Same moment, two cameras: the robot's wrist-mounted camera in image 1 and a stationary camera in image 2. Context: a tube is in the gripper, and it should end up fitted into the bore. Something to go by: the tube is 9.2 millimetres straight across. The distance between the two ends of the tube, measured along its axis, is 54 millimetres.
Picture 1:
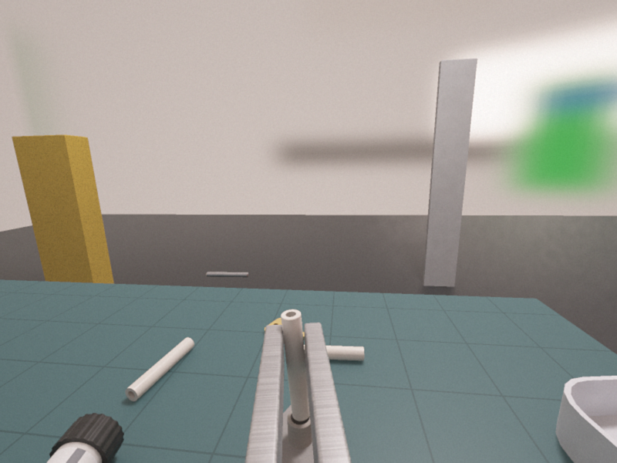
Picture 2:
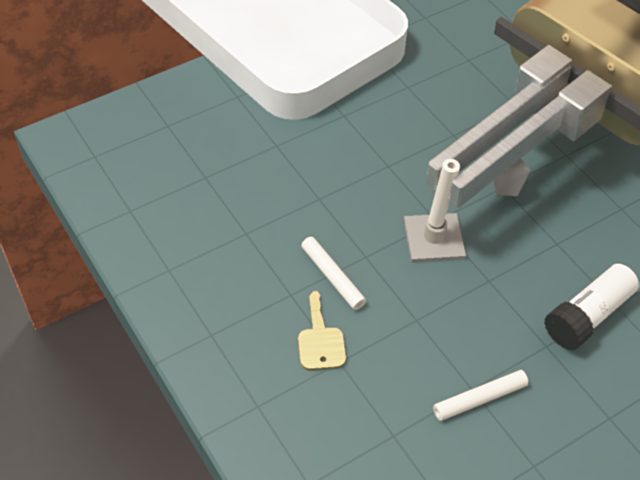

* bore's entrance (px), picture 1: (300, 416)
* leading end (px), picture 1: (301, 413)
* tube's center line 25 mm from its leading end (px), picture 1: (296, 369)
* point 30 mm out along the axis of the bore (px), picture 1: (298, 363)
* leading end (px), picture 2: (436, 221)
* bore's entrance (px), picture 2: (436, 223)
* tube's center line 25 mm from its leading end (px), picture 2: (442, 196)
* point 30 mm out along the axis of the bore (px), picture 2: (442, 191)
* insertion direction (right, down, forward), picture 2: [-0.02, 0.60, 0.80]
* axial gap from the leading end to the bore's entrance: 1.6 mm
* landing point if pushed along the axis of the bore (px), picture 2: (435, 222)
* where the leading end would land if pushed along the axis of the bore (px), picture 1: (301, 415)
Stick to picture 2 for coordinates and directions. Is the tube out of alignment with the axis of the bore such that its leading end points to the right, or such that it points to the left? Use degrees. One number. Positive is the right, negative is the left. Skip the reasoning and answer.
-3
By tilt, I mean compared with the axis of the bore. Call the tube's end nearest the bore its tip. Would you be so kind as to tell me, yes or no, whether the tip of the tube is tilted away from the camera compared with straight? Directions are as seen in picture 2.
Yes
